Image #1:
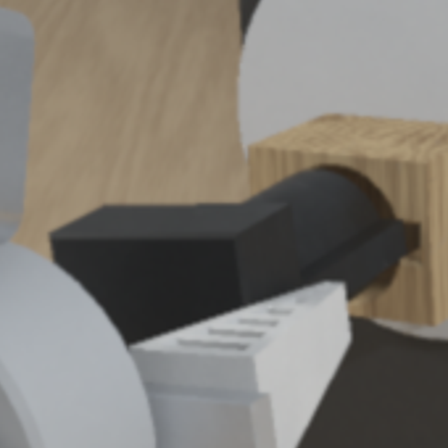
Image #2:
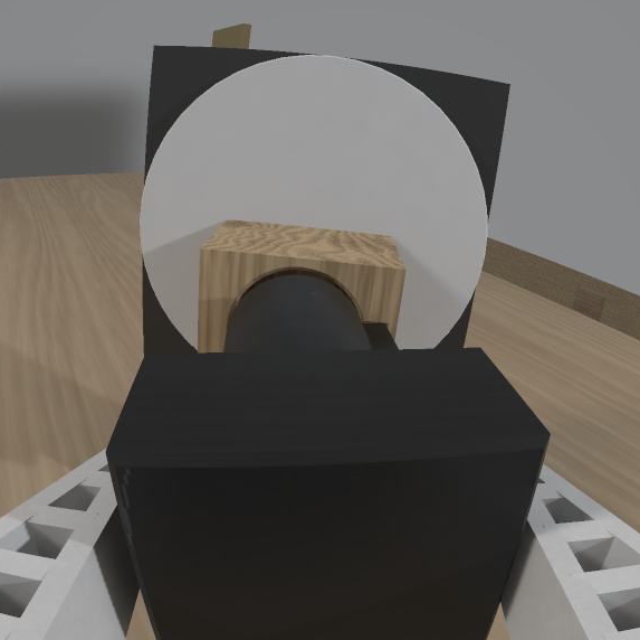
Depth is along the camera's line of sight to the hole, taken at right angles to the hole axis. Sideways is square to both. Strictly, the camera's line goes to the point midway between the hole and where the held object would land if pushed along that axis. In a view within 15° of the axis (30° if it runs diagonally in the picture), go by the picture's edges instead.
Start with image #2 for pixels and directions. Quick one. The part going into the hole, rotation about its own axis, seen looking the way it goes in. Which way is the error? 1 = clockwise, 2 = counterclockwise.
2

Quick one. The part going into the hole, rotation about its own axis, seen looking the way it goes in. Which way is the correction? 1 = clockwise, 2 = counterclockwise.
1

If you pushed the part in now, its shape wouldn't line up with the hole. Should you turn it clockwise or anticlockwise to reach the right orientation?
Turn it clockwise.

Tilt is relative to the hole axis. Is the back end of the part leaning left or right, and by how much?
Right, 7°

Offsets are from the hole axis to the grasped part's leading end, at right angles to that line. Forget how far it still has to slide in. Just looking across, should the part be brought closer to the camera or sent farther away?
farther away
